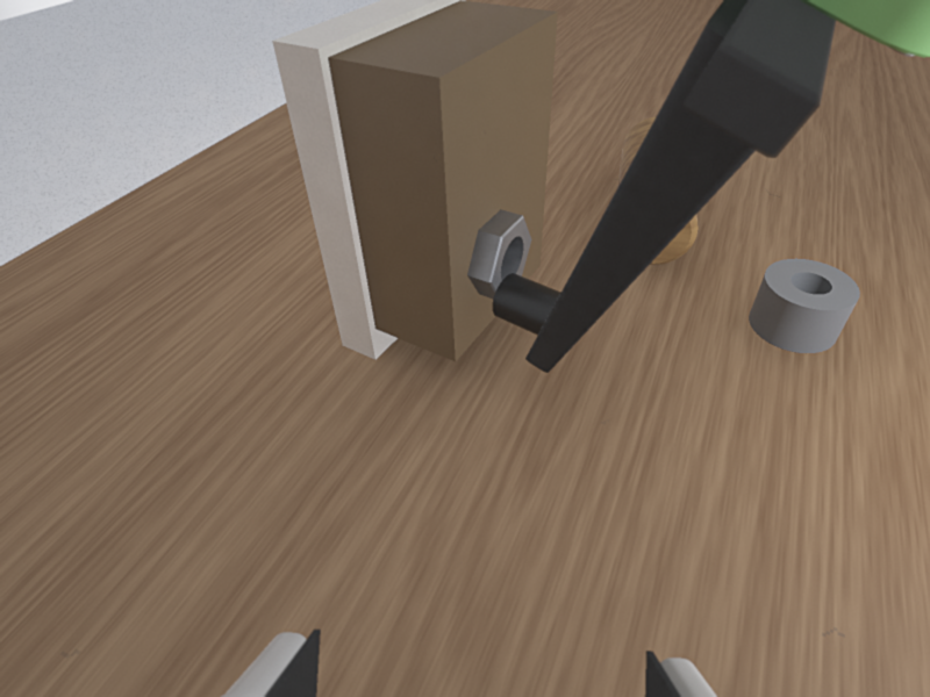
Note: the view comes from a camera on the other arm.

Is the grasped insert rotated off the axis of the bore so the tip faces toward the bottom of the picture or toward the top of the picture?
up
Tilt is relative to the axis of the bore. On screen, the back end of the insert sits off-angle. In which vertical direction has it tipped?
Down
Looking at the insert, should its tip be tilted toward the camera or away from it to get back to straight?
toward
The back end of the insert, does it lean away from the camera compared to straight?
No
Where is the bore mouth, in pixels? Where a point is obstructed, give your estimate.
(512, 259)
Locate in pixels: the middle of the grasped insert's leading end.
(505, 295)
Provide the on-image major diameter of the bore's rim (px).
49
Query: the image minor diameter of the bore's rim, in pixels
18
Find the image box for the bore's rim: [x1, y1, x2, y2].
[500, 236, 523, 283]
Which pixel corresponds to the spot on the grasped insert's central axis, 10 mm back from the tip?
(539, 309)
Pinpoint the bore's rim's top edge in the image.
(520, 236)
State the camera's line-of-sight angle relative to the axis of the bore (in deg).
68
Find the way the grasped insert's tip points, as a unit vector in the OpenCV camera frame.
[-0.79, -0.39, 0.47]
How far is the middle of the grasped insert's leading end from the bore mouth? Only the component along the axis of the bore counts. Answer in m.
0.0013 m
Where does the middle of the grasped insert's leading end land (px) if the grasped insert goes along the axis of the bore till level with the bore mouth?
(501, 293)
